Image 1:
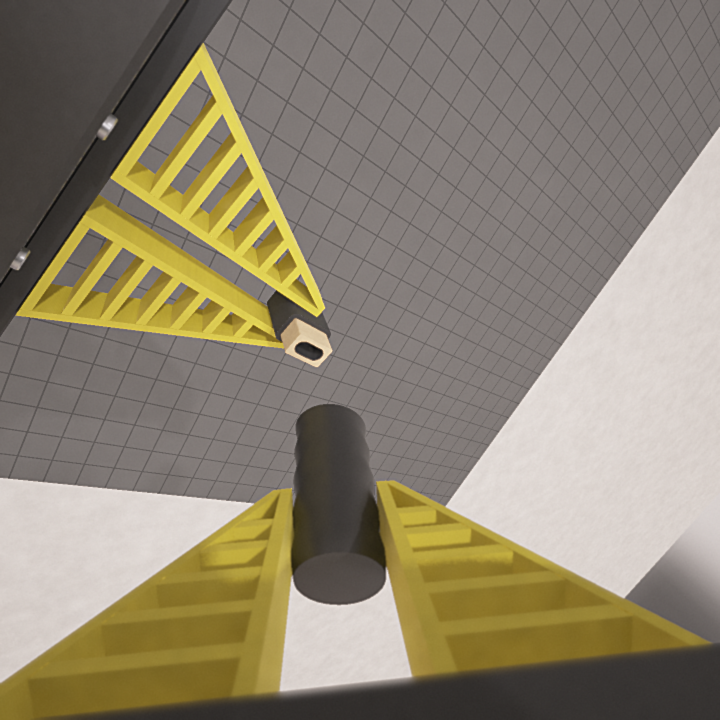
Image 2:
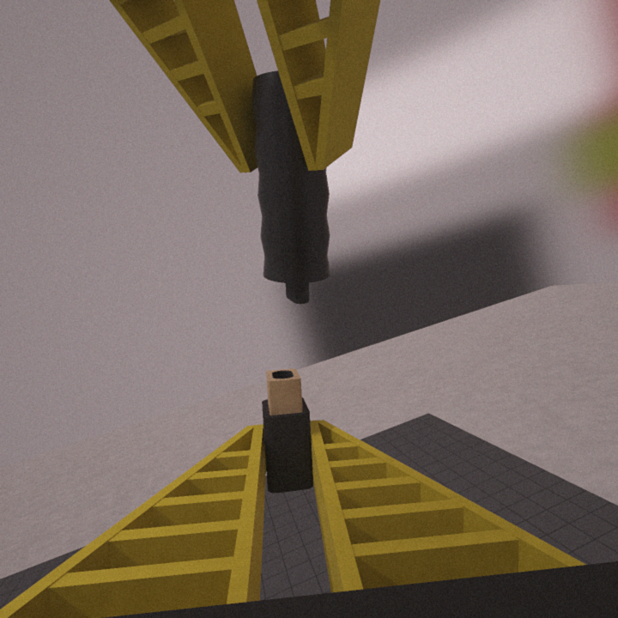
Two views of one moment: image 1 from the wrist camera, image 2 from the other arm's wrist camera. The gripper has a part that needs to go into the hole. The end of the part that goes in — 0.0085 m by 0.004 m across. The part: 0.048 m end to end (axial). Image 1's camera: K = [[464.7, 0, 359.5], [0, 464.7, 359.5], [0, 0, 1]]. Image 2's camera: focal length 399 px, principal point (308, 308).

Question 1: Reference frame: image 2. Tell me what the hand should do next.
Swing the part's rear end 16° away from the camera, pivoting on its tip. Roll it 16° clockwise, as seen from its rear end. Shift the part 5 mm left and 7 mm toward the camera. Then guide it straight in.

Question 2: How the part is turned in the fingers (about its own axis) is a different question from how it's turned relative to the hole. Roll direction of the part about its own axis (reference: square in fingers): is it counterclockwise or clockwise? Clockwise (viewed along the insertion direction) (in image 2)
Clockwise
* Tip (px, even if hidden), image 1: (330, 414)
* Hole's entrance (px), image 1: (309, 351)
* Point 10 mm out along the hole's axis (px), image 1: (317, 375)
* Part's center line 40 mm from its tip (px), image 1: (337, 541)
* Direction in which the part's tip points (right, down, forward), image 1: [-0.09, -0.50, 0.86]
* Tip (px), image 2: (297, 299)
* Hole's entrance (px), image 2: (282, 374)
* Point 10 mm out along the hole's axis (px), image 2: (279, 331)
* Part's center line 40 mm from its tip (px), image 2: (290, 121)
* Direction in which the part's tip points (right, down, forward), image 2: [0.03, 0.95, 0.32]
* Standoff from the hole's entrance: 17 mm
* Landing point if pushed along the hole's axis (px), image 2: (301, 367)
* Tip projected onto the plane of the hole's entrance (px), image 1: (315, 372)

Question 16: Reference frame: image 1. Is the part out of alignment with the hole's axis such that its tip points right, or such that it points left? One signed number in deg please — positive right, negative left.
9

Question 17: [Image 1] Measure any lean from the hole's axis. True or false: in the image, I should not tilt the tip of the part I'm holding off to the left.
False
